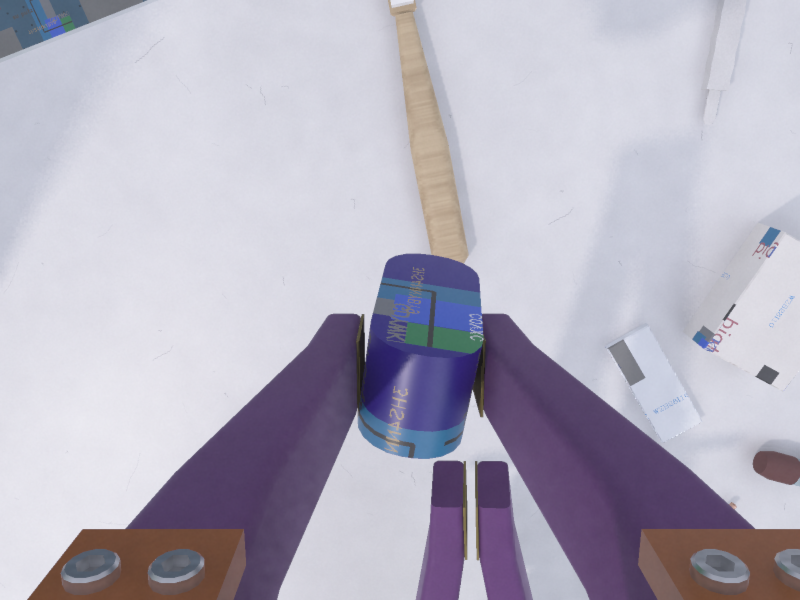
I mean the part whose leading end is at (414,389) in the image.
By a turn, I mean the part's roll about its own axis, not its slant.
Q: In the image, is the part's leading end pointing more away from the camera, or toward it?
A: away
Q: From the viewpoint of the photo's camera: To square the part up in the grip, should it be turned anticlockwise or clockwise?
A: anticlockwise
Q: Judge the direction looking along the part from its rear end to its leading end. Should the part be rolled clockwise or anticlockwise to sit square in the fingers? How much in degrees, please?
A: 4° anticlockwise
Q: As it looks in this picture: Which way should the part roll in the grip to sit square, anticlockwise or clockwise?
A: anticlockwise
